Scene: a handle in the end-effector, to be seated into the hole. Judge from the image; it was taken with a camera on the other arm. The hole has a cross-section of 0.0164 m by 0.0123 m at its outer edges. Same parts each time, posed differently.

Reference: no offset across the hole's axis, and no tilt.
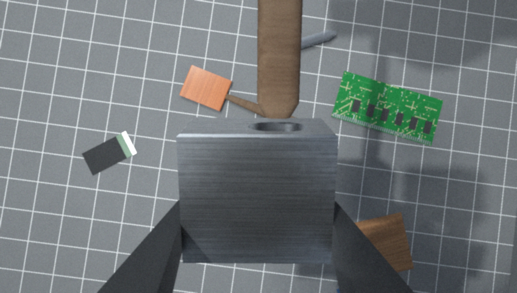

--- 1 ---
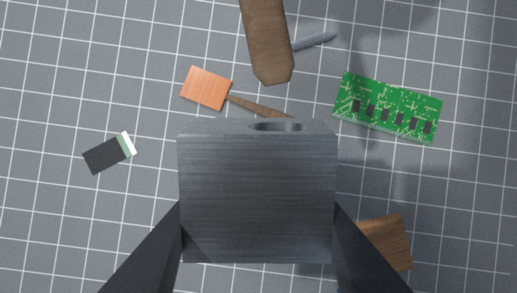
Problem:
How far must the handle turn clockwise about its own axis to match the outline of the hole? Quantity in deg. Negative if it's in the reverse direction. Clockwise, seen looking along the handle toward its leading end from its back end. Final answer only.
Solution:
13.3
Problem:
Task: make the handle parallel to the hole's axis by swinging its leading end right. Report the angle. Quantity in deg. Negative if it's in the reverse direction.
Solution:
-12.5
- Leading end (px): (277, 84)

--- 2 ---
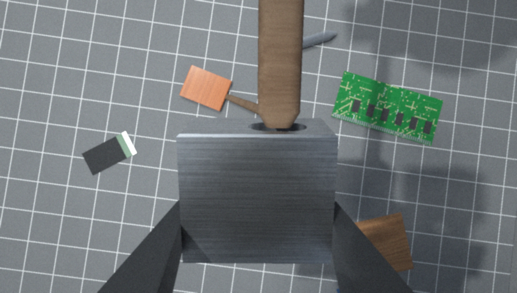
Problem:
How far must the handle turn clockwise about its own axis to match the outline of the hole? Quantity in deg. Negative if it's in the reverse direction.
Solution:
0.0
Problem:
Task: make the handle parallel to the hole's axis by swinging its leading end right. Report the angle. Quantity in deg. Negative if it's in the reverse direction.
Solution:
0.2
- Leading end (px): (278, 126)

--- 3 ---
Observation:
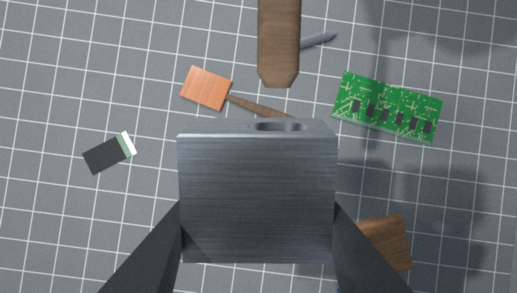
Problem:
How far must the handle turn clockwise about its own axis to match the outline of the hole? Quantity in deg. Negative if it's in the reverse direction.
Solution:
0.0
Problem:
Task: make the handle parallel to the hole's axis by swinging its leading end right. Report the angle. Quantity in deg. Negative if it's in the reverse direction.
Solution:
0.2
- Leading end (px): (277, 87)

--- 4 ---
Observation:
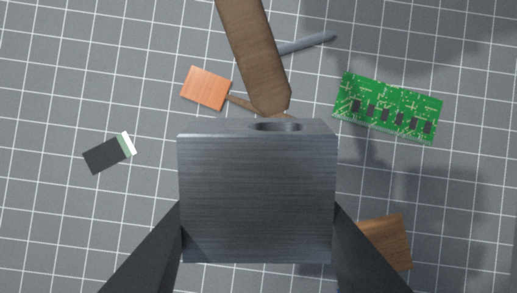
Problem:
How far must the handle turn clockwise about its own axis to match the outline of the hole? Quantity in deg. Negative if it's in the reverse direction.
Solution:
-2.2
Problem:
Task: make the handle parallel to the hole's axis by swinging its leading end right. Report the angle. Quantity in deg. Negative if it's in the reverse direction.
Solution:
-20.2
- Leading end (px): (276, 112)

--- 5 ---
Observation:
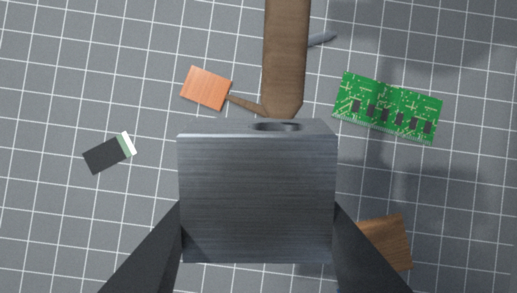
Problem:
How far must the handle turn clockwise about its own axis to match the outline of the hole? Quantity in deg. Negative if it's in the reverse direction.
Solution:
0.1
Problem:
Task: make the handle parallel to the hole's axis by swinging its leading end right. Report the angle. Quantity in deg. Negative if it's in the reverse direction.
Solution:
2.3
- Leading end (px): (280, 117)

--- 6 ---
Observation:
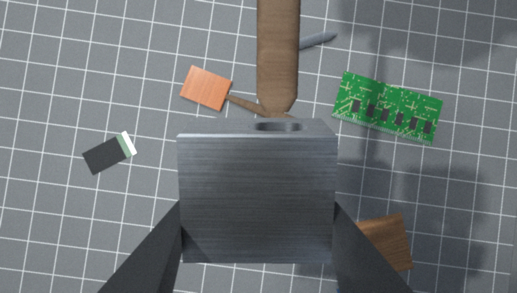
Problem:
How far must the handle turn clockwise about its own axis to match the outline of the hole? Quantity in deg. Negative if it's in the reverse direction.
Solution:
-3.9
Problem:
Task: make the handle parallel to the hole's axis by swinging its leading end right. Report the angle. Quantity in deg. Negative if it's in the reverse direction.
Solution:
0.0
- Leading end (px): (276, 111)

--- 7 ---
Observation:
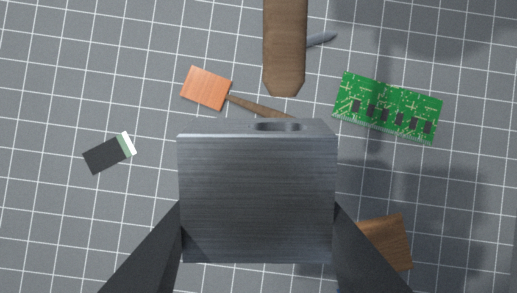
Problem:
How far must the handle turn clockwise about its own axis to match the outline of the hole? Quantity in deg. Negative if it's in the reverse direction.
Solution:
0.0
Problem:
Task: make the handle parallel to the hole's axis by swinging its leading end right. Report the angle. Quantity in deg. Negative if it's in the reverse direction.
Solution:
0.0
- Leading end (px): (283, 96)
